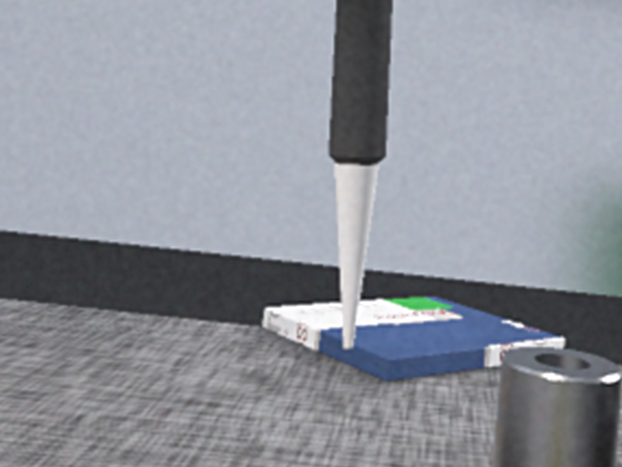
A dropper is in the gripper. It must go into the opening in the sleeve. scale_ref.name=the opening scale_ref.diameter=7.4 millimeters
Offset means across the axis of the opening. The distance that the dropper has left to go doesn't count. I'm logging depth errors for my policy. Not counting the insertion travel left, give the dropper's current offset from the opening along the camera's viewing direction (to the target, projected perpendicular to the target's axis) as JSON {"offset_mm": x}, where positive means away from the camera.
{"offset_mm": -14.4}
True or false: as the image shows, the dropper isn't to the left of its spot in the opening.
False
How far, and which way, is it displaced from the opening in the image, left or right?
26.1 mm left
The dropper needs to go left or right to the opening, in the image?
Right
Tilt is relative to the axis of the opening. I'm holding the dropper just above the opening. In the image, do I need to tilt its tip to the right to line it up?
No
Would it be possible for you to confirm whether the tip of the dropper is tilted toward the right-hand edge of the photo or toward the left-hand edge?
It is tilted toward the right-hand edge.
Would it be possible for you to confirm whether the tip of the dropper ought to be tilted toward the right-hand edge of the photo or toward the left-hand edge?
It ought to be tilted toward the left-hand edge.
